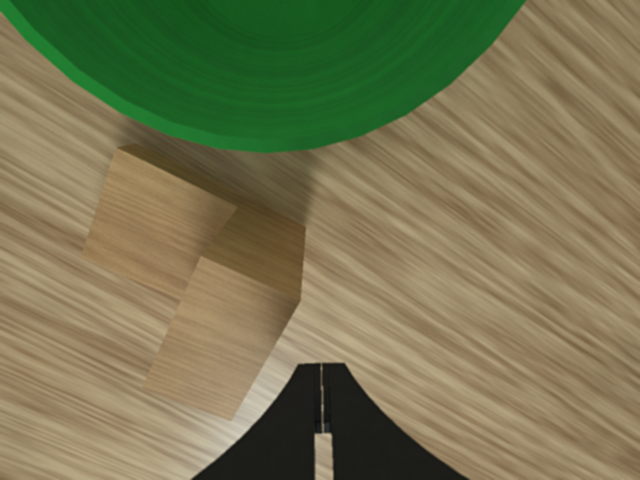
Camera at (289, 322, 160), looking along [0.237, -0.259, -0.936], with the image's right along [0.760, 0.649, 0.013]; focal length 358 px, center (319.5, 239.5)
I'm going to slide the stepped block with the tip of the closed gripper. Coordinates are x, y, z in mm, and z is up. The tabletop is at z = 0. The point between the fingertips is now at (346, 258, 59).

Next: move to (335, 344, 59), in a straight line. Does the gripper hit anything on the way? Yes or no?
No
